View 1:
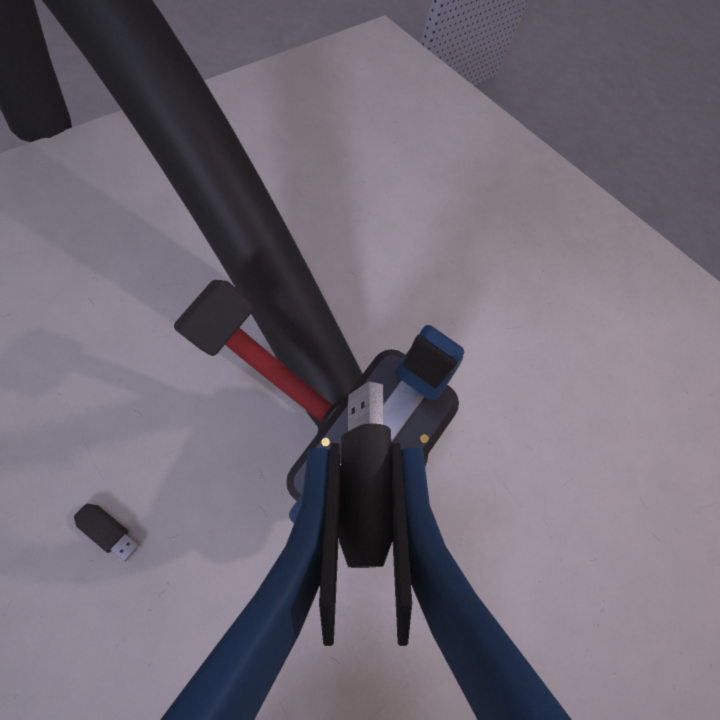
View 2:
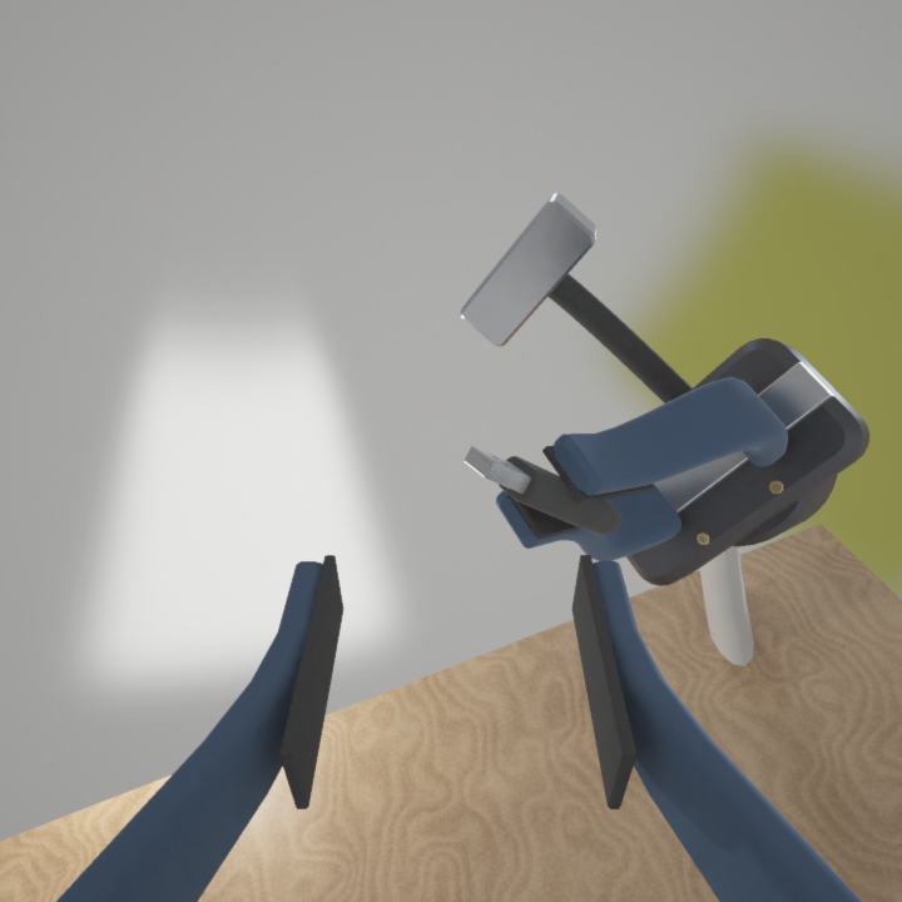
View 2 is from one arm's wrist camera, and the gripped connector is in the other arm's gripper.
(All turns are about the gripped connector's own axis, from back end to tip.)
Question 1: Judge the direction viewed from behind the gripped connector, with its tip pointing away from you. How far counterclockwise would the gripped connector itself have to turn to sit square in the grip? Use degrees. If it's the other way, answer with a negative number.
29
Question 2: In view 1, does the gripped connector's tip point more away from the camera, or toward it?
Away
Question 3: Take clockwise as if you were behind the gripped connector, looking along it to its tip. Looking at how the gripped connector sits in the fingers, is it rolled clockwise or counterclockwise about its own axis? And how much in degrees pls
Clockwise, 29°
